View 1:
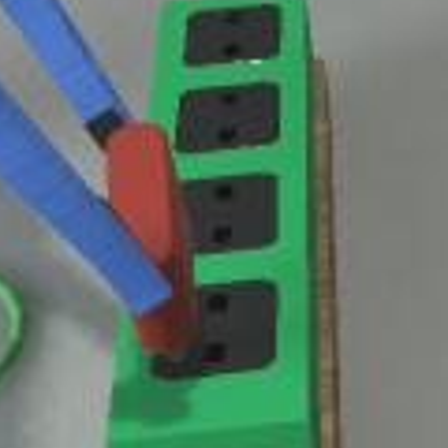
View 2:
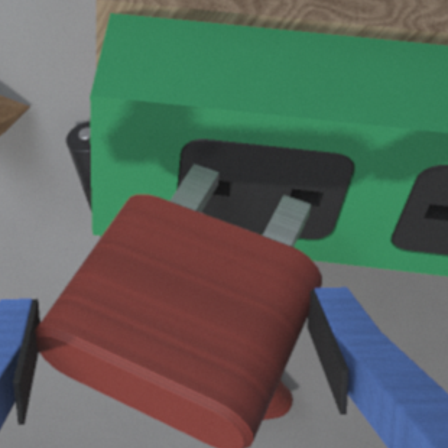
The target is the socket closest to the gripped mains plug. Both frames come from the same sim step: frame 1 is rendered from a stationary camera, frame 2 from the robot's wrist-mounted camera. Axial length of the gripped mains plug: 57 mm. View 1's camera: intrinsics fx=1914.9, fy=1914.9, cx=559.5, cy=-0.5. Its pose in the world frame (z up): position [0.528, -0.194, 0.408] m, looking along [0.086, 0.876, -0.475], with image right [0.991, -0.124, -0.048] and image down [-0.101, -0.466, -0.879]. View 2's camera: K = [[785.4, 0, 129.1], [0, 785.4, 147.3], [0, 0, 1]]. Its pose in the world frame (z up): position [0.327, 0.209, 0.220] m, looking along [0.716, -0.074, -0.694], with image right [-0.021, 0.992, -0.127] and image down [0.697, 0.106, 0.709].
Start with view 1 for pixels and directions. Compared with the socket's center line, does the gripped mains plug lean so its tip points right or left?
right

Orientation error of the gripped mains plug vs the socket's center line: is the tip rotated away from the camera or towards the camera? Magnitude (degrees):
away, 21°

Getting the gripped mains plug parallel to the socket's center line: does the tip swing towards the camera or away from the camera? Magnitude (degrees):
towards, 21°

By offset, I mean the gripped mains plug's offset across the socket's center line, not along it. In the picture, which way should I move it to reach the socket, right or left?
right

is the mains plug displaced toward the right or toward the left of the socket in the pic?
toward the left

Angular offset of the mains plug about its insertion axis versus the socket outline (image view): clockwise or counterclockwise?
counterclockwise

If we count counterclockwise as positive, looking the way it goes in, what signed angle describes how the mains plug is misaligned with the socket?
4°

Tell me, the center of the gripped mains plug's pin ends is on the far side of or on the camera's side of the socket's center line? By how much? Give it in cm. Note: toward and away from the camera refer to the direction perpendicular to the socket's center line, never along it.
camera's side, 0.2 cm

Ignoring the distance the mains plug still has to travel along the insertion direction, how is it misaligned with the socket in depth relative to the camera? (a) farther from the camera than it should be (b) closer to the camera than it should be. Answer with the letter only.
b
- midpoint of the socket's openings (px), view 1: [216, 327]
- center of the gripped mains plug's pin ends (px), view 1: [174, 316]
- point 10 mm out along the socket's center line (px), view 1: [211, 297]
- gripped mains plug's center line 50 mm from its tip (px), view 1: [144, 208]
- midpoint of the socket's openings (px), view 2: [260, 192]
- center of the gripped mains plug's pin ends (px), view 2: [251, 188]
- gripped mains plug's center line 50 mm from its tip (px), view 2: [151, 362]
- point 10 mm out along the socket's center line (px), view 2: [259, 224]
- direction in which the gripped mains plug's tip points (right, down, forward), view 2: [0.47, -0.63, 0.62]
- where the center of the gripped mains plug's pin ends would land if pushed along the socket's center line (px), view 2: [251, 163]
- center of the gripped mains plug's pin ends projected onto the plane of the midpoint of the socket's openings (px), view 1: [178, 339]
